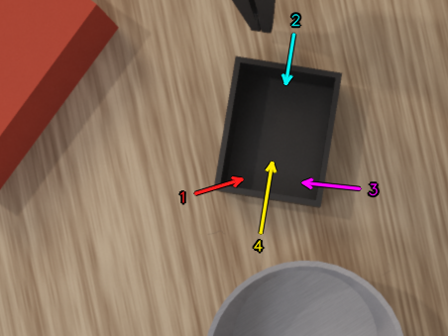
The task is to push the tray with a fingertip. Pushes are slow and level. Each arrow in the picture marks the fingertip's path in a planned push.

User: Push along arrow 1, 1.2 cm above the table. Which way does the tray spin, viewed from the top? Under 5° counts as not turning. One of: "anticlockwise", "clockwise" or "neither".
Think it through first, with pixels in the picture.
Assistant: The push goes from [195, 193] to [241, 179].
In the picture, it goes mostly right.
The center of mass is at [279, 135].
The push's line passes below the center of mass.
Pushing right, below the center of mass, turns it counterclockwise.
Answer: anticlockwise
